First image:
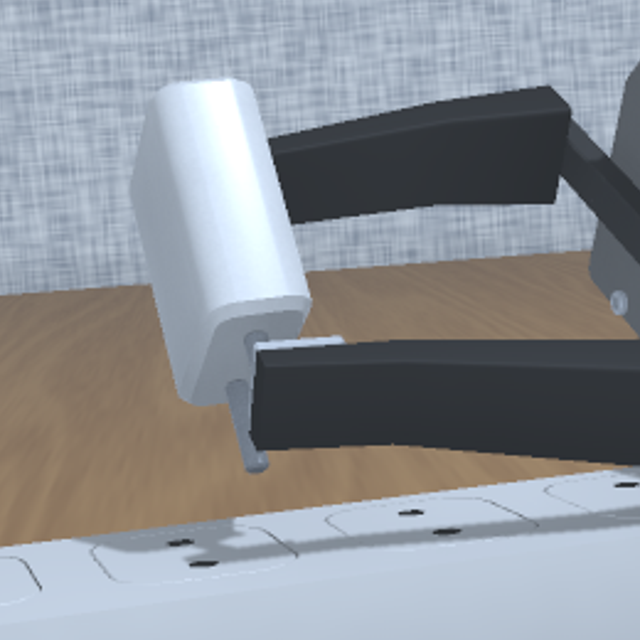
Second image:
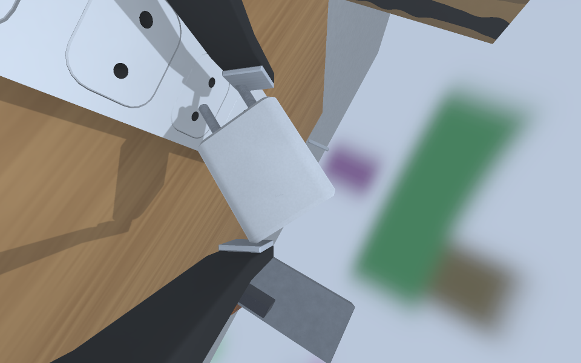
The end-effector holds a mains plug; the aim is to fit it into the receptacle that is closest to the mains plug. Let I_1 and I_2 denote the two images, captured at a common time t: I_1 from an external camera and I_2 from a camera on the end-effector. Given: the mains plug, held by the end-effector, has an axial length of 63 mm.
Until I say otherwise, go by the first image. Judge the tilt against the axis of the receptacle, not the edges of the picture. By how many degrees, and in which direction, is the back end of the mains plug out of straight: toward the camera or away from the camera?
30°, away from the camera
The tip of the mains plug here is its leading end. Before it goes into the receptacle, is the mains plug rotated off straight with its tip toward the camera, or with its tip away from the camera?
It's rotated with its tip toward the camera.
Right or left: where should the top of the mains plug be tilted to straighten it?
right
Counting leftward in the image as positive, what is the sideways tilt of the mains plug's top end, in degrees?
9°
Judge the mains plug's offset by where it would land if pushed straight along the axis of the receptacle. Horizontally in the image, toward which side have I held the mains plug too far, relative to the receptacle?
The right.
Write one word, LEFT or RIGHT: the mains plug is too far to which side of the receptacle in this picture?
RIGHT
